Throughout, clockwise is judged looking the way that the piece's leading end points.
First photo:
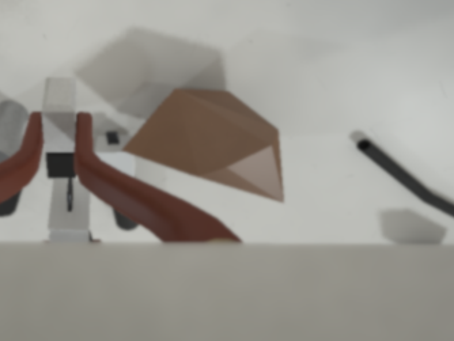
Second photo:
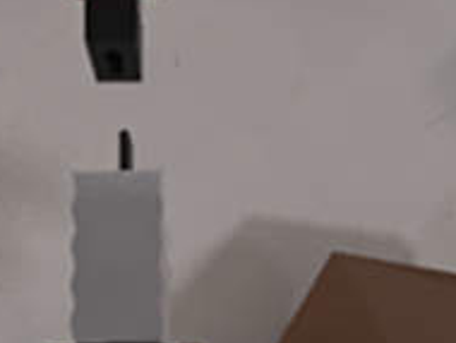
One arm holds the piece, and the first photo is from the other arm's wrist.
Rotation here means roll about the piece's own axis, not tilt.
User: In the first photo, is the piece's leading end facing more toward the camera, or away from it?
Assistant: Toward
